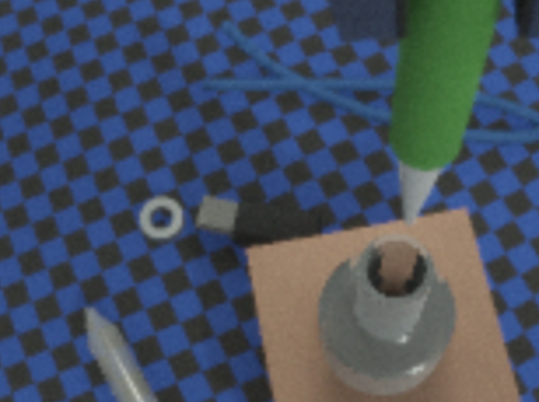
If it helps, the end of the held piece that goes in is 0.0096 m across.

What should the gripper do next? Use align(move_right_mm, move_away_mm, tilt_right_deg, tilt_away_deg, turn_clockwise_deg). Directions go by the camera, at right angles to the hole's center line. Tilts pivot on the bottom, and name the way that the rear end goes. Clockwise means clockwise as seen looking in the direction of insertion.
align(-0.5, 1.2, 0, 1, 0)
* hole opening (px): (396,268)
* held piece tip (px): (408,221)
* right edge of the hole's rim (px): (426,274)
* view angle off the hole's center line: 17 degrees
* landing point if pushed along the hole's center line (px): (397,273)
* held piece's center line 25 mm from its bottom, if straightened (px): (418,176)
